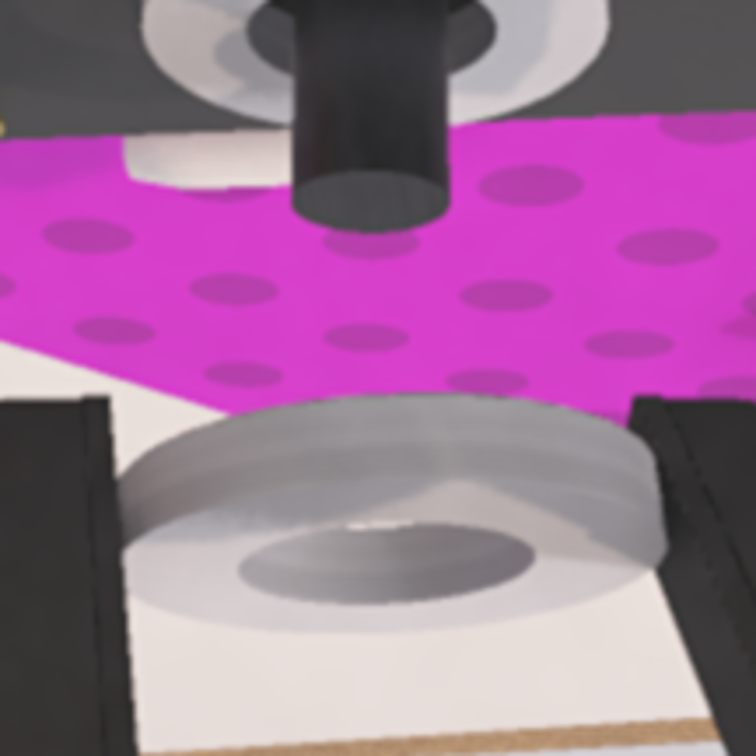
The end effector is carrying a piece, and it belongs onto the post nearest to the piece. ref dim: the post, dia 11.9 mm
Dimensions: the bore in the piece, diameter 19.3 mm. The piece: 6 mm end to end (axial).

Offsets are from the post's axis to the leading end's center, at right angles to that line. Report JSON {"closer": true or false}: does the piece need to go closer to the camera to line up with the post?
{"closer": false}
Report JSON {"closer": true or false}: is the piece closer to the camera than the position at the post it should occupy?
{"closer": true}
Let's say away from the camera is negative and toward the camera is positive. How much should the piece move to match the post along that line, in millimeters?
-7 mm
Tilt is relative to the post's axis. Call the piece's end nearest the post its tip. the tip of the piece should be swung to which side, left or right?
right
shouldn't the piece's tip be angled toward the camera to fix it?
yes
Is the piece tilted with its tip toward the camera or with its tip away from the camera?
It's tilted 2° with its tip away from the camera.
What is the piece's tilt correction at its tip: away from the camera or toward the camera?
The tip needs 2° toward the camera.
